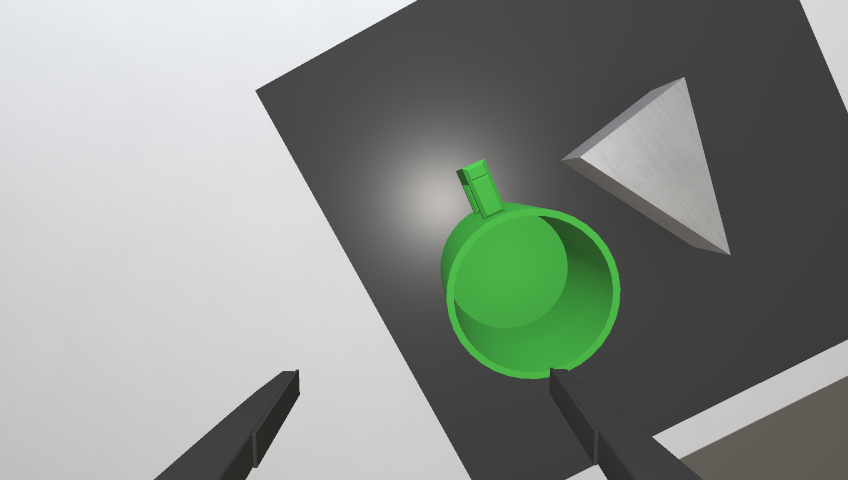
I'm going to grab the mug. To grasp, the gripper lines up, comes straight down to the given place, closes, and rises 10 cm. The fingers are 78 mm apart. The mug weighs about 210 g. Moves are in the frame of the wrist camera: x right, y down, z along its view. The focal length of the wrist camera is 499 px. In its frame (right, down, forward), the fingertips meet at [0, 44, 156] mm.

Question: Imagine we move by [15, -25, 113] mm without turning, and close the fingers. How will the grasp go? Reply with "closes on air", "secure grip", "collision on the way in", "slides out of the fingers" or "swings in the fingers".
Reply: secure grip

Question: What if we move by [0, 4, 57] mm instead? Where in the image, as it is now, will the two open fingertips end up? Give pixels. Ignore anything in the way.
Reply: [333, 352] and [515, 351]
